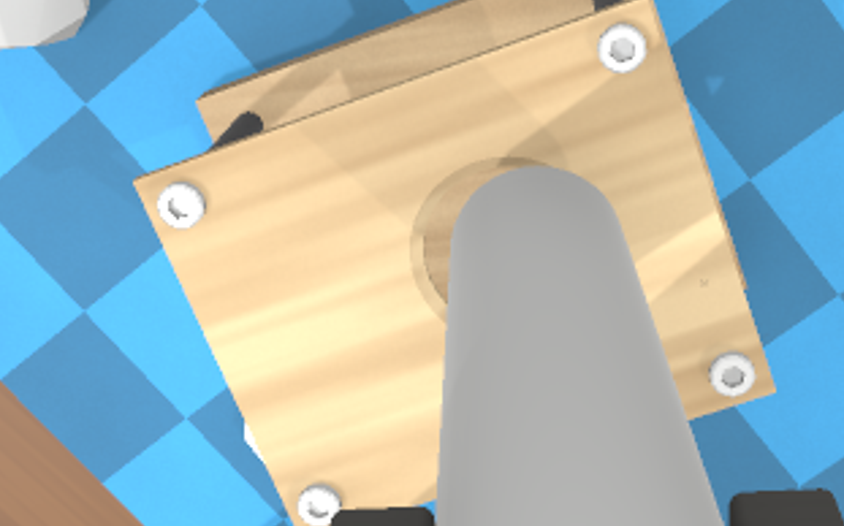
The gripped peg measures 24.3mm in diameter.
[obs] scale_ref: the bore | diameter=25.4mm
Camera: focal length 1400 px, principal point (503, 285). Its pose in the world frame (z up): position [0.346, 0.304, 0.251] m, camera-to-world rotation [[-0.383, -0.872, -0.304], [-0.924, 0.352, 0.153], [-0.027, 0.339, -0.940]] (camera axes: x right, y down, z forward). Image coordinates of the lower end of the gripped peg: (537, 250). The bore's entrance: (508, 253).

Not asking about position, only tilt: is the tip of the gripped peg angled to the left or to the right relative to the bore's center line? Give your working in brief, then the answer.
Tip at (537, 250)
50 mm back along its center line: (556, 393)
If it were straight, that would be at (535, 399)
The difference has a component of 21.3 px to the right
At about 9.43 px/mm, that's 21.3 / 9.43 = 2.3 mm
Its back end leans asin(2.3 / 50) = 3° that way, so its tip points to the left
Final answer: left
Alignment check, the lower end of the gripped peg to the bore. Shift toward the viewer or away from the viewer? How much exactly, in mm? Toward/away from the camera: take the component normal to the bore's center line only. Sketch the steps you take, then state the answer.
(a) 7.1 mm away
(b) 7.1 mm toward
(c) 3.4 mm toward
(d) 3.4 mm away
Tip at (537, 250), bore at (508, 253)
Gap along the axis ≈ 8.3 mm
Pushed straight in, it lands at (537, 232)
Its miss has a component of 22.0 px toward the viewer
Scale that way ≈ 6.52 px/mm
Offset = 22.0 / 6.52 = 3.4 mm
Final answer: d
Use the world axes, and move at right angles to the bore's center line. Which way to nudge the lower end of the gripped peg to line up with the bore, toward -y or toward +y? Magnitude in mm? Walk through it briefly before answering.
Move to the right ≈ -4.0 mm, along [-0.42, -0.91, 0.00]
Move away from the viewer ≈ 3.4 mm, along [-0.91, 0.42, 0.00]
y: -4.0 × -0.91 + 3.4 × 0.42 = 5.1 mm
Final answer: 5.1 mm +y
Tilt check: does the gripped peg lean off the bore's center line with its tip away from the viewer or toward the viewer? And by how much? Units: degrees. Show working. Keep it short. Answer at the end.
If it were straight, the gripped peg would be seen about 18° from end-on
It's seen about 18° from end-on
Its back end leans 18 - 18 = 0°
Final answer: 0°
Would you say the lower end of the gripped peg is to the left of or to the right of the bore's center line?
right
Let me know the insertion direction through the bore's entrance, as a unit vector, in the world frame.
[0.00, 0.00, -1.00]
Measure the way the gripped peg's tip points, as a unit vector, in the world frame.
[0.01, 0.05, -1.00]
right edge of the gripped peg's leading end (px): (623, 253)
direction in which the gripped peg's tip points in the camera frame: [-0.02, -0.33, 0.94]
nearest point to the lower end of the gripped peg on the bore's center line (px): (507, 272)
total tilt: 3°
